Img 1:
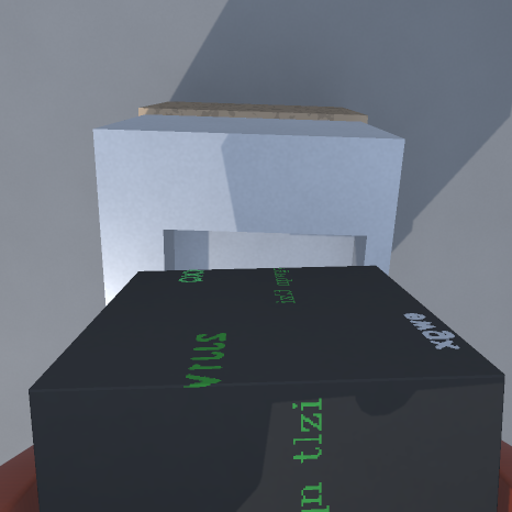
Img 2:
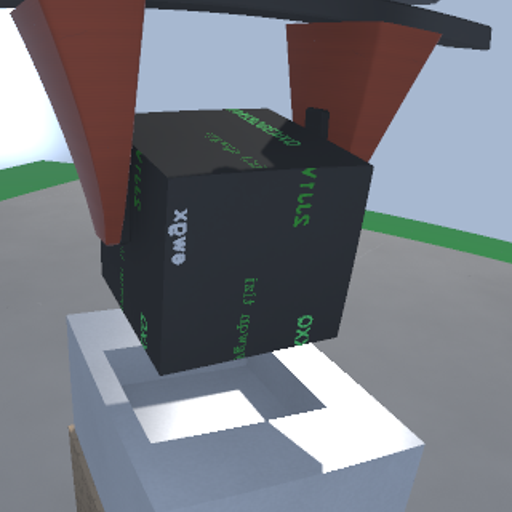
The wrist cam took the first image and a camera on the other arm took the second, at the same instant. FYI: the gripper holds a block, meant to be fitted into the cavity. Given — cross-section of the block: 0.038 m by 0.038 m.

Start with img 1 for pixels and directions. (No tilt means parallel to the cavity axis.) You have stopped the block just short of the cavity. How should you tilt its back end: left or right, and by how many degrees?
Left, 2°

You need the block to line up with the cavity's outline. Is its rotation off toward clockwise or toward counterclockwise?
It's off toward counterclockwise.

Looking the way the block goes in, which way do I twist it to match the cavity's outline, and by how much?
Clockwise, 3°

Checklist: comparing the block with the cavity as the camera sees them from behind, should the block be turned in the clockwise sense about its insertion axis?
Yes

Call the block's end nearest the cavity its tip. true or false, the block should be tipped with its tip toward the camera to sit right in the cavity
true

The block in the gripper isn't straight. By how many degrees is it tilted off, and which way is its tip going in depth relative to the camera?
9°, tip away from the camera

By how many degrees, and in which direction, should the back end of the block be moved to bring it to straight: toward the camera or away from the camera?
9°, away from the camera
